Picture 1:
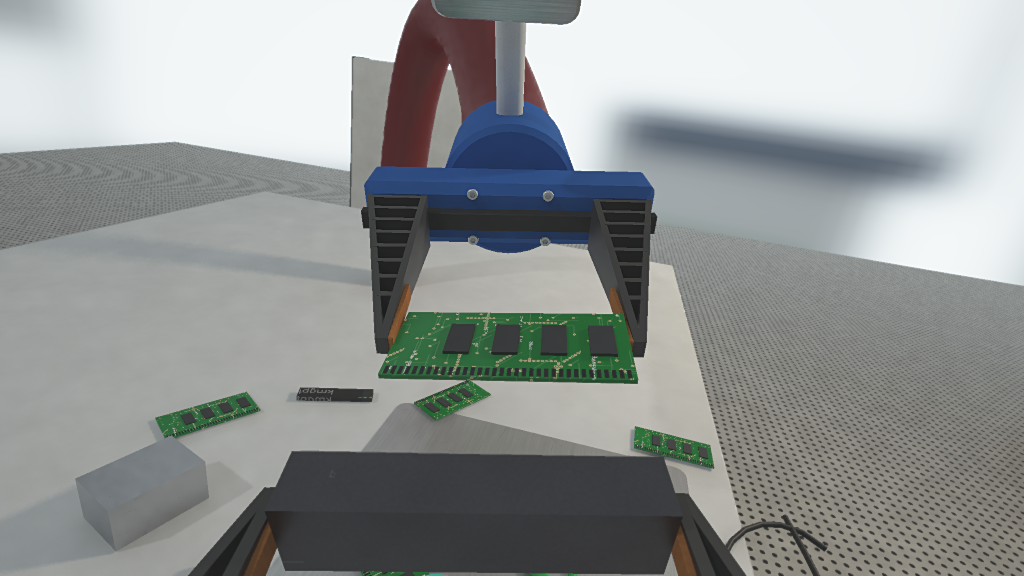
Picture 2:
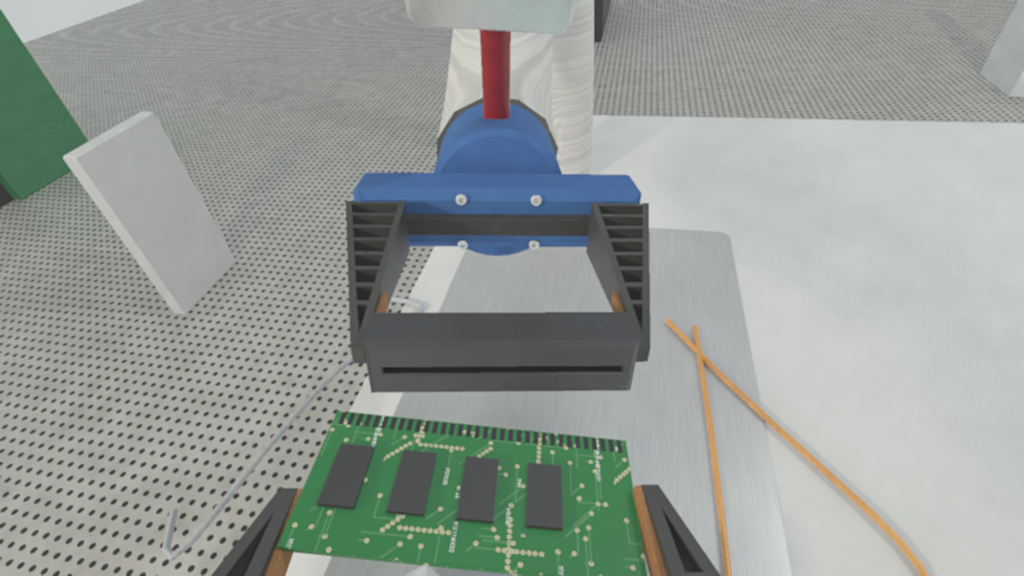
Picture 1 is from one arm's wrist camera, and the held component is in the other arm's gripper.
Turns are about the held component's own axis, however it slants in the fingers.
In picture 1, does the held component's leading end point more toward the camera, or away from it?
toward

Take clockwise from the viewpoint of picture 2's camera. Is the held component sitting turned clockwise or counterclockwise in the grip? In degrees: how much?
clockwise, 3°

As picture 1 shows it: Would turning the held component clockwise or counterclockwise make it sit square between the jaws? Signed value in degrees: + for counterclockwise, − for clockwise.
-3
